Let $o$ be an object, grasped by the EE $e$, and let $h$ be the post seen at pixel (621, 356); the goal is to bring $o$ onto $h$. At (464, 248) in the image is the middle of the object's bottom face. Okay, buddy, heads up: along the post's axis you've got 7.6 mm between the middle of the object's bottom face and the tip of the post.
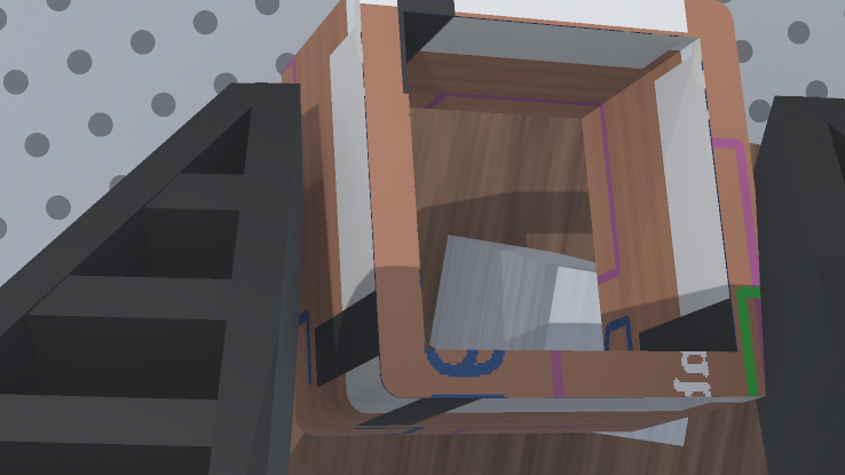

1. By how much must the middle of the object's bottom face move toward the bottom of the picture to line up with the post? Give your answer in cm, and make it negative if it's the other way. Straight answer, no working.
+1.00
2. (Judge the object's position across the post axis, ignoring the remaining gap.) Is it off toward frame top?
Yes
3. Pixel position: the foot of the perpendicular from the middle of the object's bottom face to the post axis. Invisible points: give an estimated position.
(647, 368)
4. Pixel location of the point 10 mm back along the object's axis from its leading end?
(516, 216)
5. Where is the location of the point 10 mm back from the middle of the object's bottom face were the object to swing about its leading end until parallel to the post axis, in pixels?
(488, 256)
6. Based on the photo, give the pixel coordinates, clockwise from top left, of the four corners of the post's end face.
(558, 266), (709, 291), (683, 446), (531, 423)
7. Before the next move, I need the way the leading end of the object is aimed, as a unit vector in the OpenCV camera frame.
[-0.34, 0.27, 0.90]
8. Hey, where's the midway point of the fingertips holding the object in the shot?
(526, 172)
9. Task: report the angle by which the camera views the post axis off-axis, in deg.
18
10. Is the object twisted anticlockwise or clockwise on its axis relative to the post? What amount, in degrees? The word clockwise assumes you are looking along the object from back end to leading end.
9° anticlockwise
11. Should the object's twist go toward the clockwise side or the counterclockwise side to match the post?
clockwise
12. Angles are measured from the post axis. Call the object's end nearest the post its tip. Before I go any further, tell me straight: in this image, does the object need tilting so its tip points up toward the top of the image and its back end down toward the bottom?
Yes
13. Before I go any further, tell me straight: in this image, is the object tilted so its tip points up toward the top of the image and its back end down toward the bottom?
No
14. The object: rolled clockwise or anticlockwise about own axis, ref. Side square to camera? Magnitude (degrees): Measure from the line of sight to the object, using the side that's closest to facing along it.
30° clockwise
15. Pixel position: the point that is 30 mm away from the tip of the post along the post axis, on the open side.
(746, 413)
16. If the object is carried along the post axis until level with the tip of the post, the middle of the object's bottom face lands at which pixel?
(448, 243)
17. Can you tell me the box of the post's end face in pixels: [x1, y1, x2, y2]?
[531, 266, 709, 446]
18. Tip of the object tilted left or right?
Left
